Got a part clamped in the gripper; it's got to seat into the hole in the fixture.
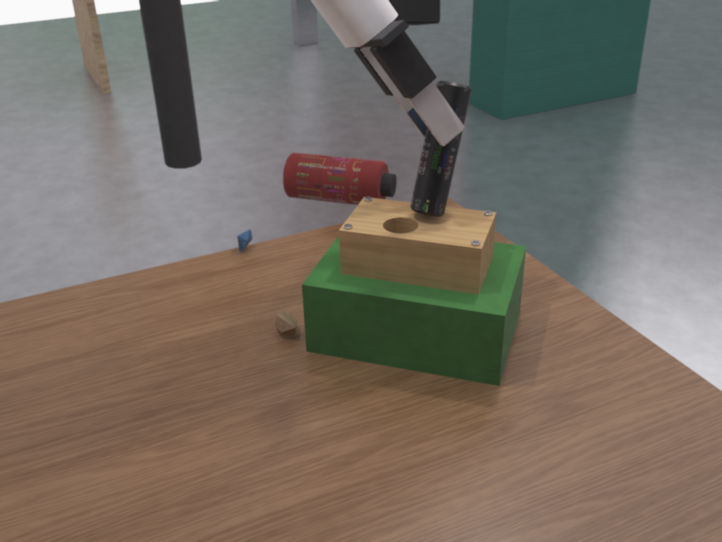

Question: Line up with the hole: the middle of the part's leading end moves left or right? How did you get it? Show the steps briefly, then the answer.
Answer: Bottom at (426, 213), hole at (400, 225)
Gap along the axis ≈ 4.5 mm
Pushed straight in, it lands at (426, 218)
Its miss has a component of 25.8 px right
Scale that way ≈ 1.29 px/mm
Offset = 25.8 / 1.29 = 20.0 mm
=> left
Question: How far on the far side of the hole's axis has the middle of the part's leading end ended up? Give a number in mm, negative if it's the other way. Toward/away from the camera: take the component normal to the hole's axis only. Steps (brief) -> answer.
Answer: Bottom at (426, 213), hole at (400, 225)
Gap along the axis ≈ 4.5 mm
Pushed straight in, it lands at (426, 218)
Its miss has a component of 7.4 px away from the camera
Scale that way ≈ 0.57 px/mm
Offset = 7.4 / 0.57 = 13.0 mm
=> 13.0
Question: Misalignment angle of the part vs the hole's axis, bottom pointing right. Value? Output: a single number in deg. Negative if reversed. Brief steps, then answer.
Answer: Bottom at (426, 213)
50 mm back along its center line: (440, 149)
If it were straight, that would be at (428, 152)
The difference has a component of 12.9 px right
At about 1.32 px/mm, that's 12.9 / 1.32 = 9.8 mm
Its top leans asin(9.8 / 50) = 11° that way, so its bottom points left
=> -11
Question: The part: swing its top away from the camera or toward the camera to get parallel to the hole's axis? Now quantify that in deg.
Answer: toward, 19 degrees
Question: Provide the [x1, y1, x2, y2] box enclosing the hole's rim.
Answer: [382, 217, 418, 233]
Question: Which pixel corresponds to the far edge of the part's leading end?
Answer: (425, 211)
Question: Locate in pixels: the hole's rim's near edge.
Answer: (400, 233)
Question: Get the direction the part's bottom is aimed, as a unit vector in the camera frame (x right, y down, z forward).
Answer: [-0.20, 0.96, 0.20]
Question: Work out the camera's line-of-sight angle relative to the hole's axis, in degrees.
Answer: 63 degrees
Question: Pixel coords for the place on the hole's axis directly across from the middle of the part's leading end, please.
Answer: (400, 220)
